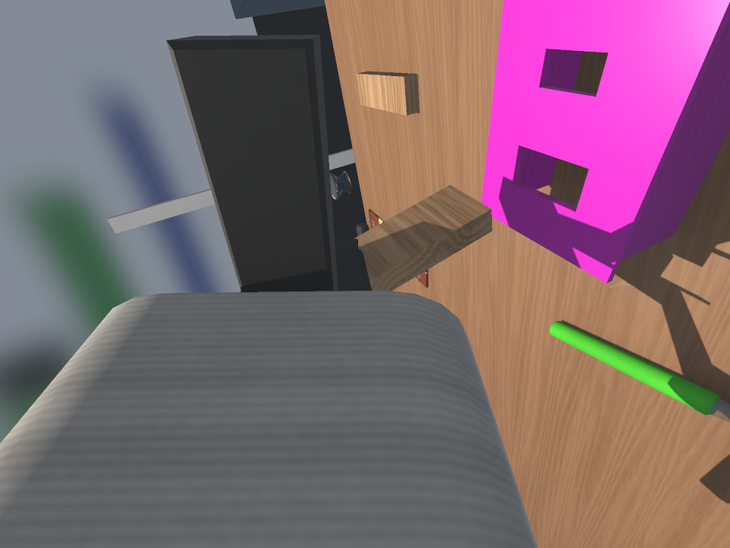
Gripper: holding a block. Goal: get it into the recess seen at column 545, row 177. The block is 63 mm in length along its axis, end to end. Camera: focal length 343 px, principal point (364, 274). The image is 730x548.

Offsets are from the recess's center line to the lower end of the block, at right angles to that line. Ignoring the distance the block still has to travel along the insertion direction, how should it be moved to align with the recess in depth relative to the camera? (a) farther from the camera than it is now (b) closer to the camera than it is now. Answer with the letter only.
b

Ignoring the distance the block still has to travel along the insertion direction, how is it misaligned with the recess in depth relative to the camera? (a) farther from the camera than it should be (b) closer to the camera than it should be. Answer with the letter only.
a

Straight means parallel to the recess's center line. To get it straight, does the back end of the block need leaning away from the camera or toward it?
Toward the camera

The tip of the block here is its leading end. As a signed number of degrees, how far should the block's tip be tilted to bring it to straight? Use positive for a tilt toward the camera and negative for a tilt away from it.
-7°

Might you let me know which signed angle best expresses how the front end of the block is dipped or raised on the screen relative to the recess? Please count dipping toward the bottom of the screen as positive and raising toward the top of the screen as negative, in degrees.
-9°

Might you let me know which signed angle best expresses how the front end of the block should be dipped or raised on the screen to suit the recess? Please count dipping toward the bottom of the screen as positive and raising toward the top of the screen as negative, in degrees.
+9°

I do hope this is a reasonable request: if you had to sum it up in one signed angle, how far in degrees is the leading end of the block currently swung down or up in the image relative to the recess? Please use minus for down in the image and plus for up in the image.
+9°
